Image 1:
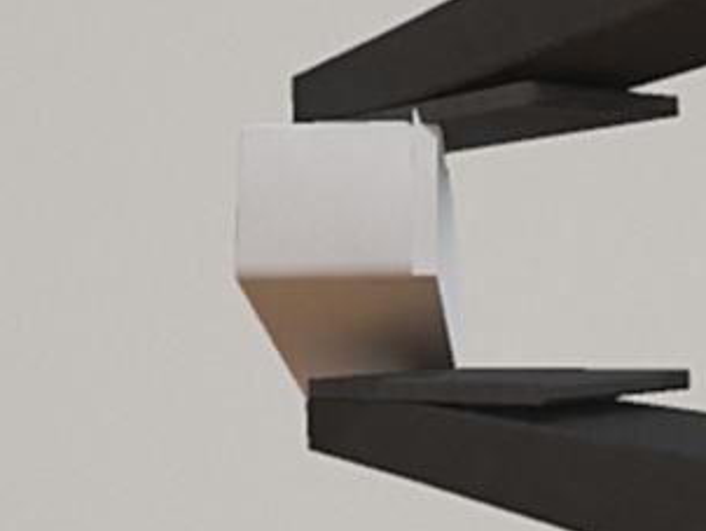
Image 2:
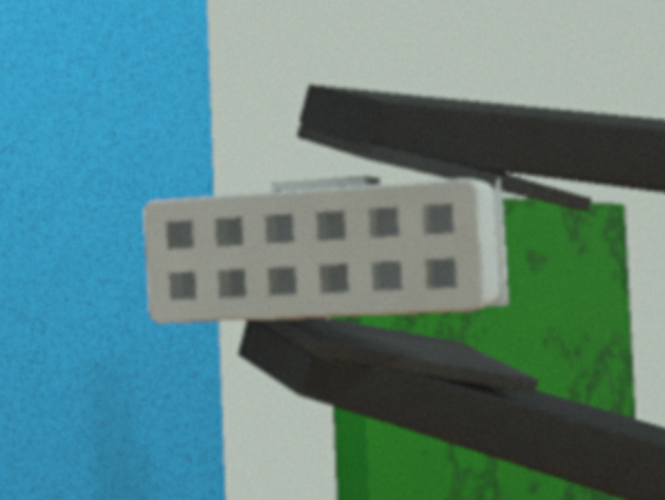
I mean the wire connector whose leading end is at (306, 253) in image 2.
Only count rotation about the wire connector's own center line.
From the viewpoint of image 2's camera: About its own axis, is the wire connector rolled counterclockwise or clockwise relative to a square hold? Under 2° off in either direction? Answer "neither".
Counterclockwise
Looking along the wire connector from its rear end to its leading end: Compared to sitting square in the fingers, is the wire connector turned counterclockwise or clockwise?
Clockwise
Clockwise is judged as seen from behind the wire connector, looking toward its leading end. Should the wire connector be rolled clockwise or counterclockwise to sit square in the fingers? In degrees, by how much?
19° counterclockwise
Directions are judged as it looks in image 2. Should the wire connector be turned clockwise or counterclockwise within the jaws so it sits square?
Clockwise
